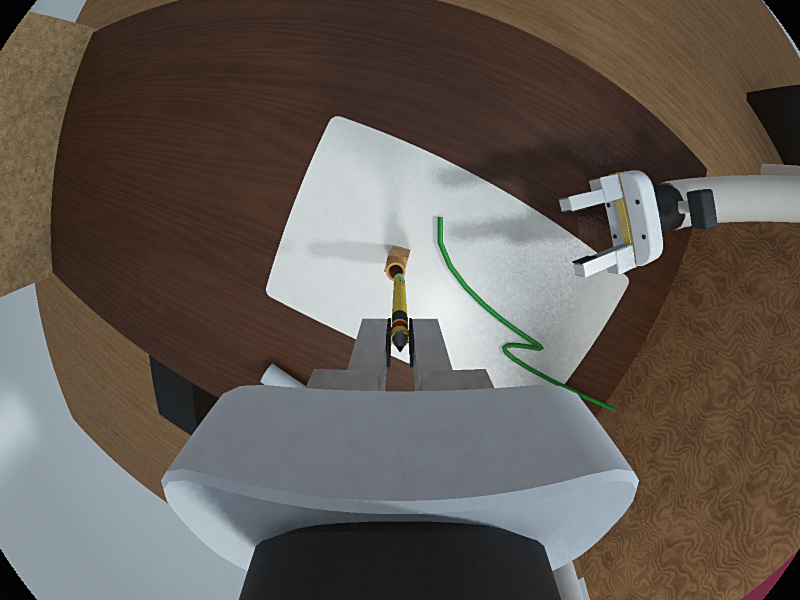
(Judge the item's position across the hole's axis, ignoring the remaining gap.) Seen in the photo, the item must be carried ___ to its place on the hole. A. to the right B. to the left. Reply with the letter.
B
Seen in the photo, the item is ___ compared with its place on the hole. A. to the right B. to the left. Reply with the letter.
A
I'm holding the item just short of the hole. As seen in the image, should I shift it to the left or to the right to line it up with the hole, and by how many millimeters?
To the left, 3.3 mm
